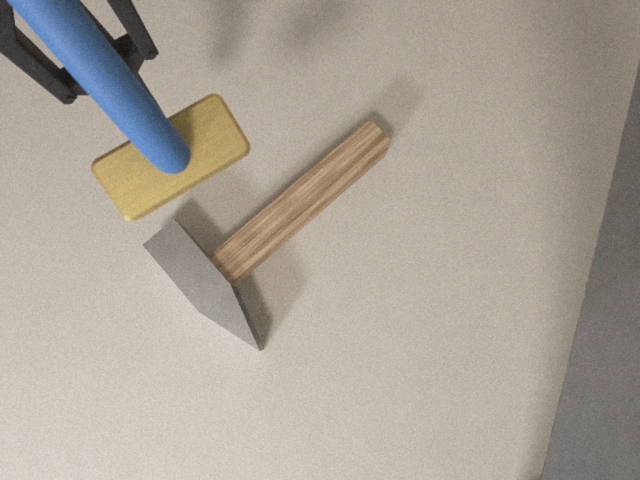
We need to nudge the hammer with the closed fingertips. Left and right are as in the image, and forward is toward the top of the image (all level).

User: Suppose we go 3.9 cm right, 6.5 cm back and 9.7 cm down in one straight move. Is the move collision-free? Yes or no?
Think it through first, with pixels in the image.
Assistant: Path of the gripper's tip: [145, 115] to [233, 246]
Height above the table: 11.4 cm to 1.7 cm
After 11.6 cm, a finger hits the hammer at [232, 249].
Answer: No
